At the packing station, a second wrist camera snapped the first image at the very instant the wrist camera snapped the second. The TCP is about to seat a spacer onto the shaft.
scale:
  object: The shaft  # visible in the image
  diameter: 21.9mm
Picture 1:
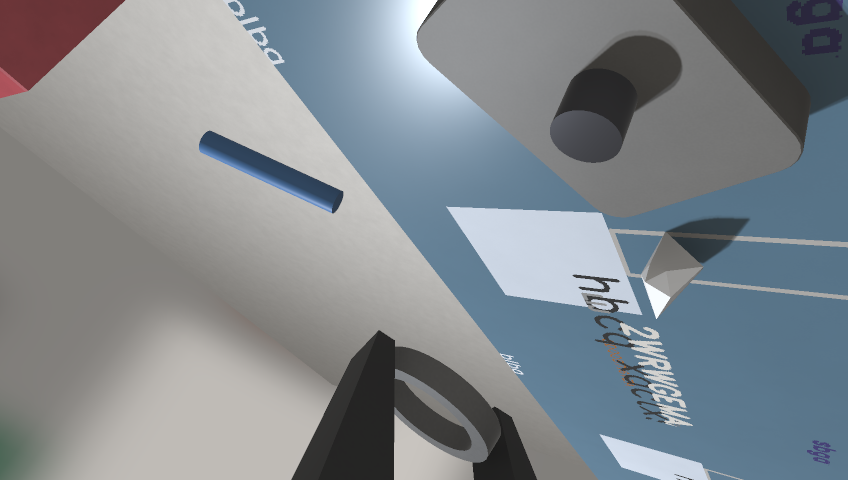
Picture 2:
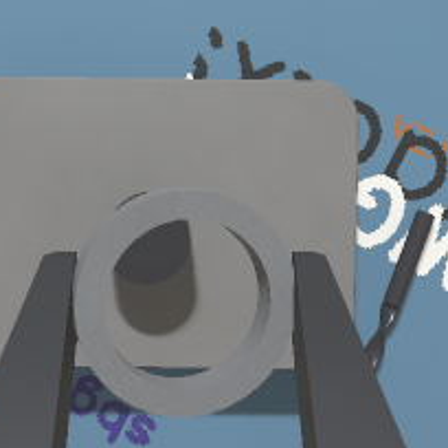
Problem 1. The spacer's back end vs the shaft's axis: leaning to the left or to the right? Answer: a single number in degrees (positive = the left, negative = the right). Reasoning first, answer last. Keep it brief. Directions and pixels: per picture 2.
Leading end at (179, 296)
10 mm back along its center line: (195, 310)
If it were straight, that would be at (179, 309)
The difference has a component of 16.5 px to the right
At about 7.34 px/mm, that's 16.5 / 7.34 = 2.2 mm
Its back end leans asin(2.2 / 10) = 13° that way, so its leading end points to the left
Final answer: -13
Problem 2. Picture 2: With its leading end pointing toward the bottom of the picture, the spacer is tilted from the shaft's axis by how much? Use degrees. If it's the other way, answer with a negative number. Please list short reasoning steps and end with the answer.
Leading end at (179, 296)
10 mm back along its center line: (195, 310)
If it were straight, that would be at (179, 309)
The difference has a component of 1.5 px toward the bottom of the picture
At about 7.31 px/mm, that's 1.5 / 7.31 = 0.2 mm
Its back end leans asin(0.2 / 10) = 1° that way, so its leading end points toward the top of the picture
Final answer: -1
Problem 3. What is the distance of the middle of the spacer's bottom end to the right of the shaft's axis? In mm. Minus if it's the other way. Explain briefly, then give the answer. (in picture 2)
Leading end at (179, 296), shaft at (146, 240)
Gap along the axis ≈ 89.4 mm
Pushed straight on, it lands at (181, 232)
Its miss has a component of 35.3 px to the right
Scale that way ≈ 4.03 px/mm
Offset = 35.3 / 4.03 = 8.8 mm
Final answer: 8.8
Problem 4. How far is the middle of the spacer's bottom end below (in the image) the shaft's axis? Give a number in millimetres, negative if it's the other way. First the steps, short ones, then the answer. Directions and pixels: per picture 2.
Leading end at (179, 296), shaft at (146, 240)
Gap along the axis ≈ 89.4 mm
Pushed straight on, it lands at (181, 232)
Its miss has a component of 7.9 px toward the top of the picture
Scale that way ≈ 4.03 px/mm
Offset = 7.9 / 4.03 = 2.0 mm
Final answer: -2.0
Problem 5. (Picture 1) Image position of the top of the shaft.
(585, 137)
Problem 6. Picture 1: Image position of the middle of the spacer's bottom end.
(440, 394)
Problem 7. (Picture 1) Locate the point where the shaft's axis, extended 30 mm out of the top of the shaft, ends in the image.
(553, 214)
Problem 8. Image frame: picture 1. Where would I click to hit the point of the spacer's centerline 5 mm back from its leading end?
(428, 411)
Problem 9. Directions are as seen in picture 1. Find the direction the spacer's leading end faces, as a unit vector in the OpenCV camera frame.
[0.57, -0.64, 0.52]
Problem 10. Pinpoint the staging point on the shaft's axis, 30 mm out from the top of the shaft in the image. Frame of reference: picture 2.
(140, 256)
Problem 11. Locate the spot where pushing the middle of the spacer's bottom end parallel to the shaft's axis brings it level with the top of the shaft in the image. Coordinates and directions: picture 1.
(560, 122)
